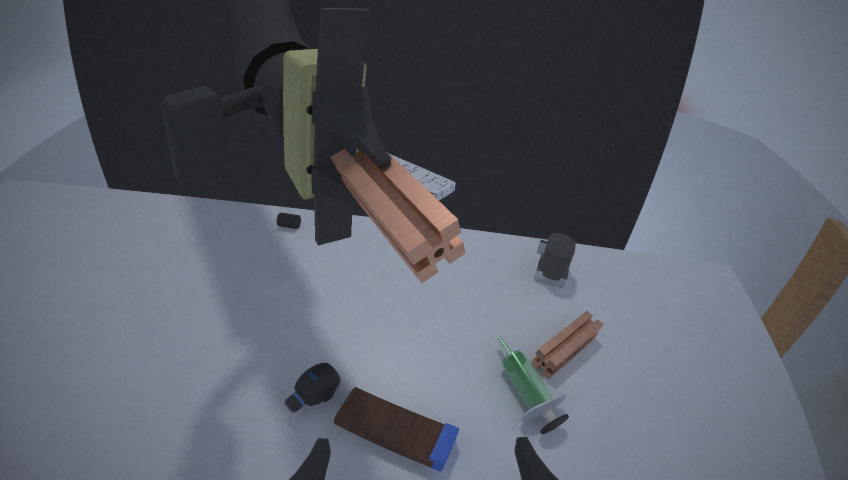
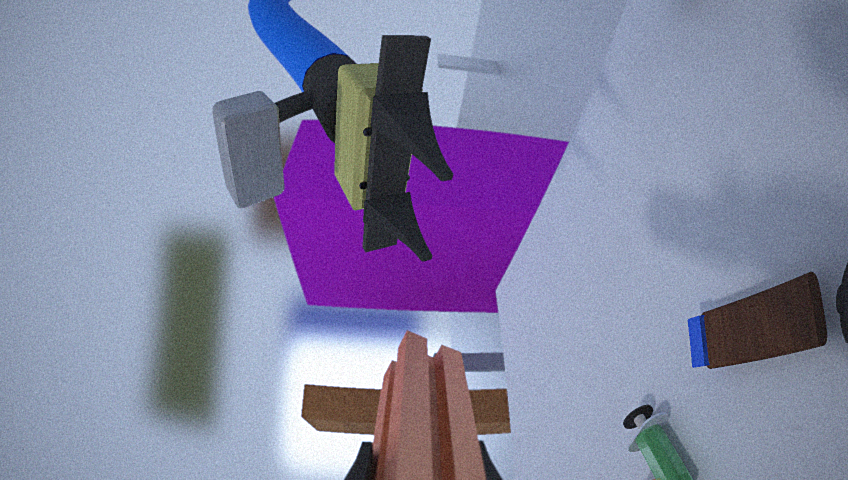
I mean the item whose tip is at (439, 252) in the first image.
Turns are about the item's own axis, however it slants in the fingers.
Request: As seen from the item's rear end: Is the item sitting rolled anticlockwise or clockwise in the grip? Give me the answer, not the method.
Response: Clockwise

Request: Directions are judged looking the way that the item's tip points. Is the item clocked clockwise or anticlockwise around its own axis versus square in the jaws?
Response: Clockwise

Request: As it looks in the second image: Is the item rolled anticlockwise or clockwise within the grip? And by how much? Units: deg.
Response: Clockwise, 25.6 deg
